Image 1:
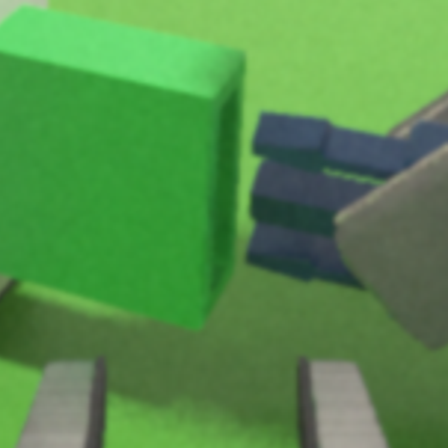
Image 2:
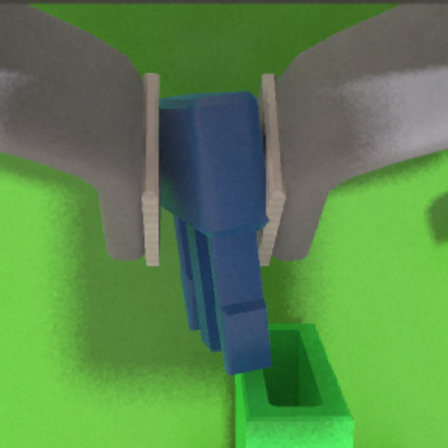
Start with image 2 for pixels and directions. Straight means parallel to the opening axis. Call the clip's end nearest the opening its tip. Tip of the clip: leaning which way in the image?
Right
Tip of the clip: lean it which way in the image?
Left
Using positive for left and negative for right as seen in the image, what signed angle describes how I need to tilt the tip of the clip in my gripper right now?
7°
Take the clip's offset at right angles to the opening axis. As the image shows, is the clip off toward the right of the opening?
No
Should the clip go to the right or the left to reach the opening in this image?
The right
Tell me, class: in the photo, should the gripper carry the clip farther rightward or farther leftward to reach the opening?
It should carry it farther rightward.
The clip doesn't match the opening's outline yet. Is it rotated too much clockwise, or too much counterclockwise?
It's rotated too much counterclockwise.
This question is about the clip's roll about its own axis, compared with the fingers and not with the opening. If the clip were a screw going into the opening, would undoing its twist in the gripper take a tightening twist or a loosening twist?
It would take a tightening twist of 12 degrees.
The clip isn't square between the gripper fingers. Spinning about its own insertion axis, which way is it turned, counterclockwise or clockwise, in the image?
counterclockwise
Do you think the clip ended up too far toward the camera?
No
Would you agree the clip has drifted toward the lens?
No
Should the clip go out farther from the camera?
No
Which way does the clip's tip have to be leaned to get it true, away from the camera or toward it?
Away
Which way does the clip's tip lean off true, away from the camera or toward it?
Toward
